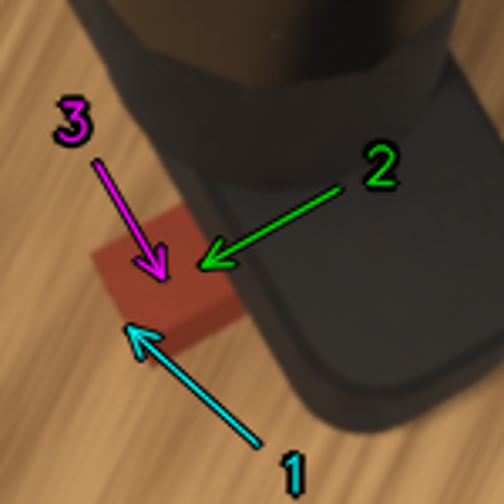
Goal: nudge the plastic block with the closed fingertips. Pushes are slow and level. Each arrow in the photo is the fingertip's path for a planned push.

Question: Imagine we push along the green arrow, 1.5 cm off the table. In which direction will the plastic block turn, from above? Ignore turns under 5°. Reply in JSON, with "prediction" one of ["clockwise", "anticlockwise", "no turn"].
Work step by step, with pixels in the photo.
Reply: The push goes from [339, 188] to [203, 265].
In the photo, it goes mostly left.
The center of mass is at [170, 287].
The push's line passes through the center of mass.
Pushing left, through the center of mass, slides it with almost no turn.
Answer: {"prediction": "no turn"}
